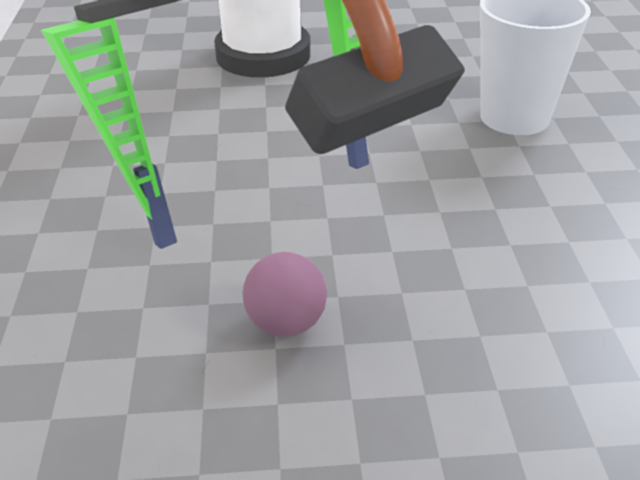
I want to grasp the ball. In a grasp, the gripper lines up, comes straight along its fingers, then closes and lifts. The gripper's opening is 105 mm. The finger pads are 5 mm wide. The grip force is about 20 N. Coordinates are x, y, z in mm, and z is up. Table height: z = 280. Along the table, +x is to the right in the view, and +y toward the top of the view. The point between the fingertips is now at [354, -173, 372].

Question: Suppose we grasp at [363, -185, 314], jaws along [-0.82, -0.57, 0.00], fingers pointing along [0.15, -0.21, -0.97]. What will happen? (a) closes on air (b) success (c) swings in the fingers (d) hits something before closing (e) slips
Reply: e

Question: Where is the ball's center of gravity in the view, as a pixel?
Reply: [284, 294]
